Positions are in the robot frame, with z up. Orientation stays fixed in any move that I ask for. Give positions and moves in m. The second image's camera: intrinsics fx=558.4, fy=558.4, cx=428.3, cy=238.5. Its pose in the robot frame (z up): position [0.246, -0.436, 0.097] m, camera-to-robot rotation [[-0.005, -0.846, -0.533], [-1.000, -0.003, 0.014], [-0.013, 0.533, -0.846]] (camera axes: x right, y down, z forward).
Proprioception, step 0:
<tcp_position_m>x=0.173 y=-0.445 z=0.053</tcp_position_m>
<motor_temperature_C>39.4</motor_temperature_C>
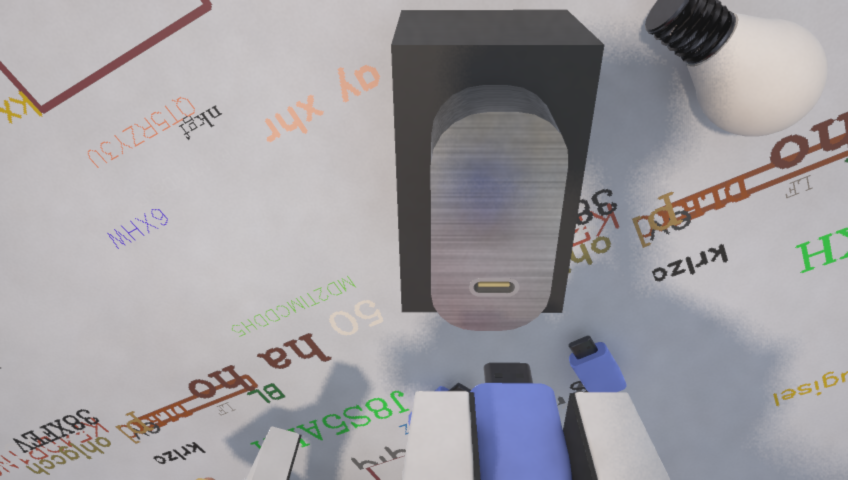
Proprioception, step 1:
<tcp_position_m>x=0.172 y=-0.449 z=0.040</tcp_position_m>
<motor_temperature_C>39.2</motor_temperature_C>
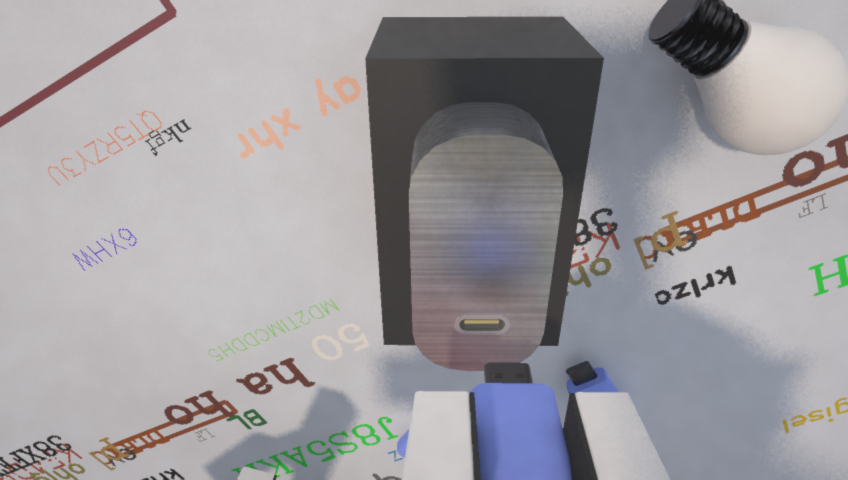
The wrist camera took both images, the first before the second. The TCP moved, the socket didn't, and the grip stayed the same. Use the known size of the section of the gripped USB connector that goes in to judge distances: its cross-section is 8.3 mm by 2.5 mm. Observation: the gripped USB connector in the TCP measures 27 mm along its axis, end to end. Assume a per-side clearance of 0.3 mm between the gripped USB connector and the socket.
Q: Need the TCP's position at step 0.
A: x=0.173 y=-0.445 z=0.053
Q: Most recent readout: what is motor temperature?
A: 39.2 C
